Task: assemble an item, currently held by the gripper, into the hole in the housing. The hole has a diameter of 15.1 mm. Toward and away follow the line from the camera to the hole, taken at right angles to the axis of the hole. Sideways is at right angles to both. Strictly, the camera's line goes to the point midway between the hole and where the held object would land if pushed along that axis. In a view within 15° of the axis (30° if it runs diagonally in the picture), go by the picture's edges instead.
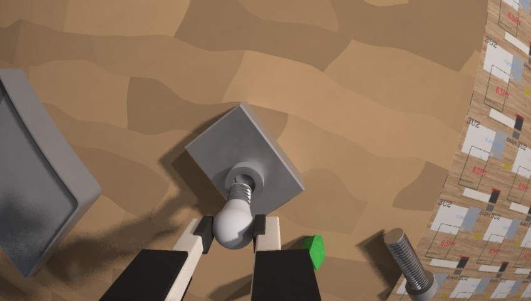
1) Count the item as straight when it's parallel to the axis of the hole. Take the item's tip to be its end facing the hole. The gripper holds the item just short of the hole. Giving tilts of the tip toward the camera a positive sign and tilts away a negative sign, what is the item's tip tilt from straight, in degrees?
+25°

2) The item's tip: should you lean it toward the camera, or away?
away
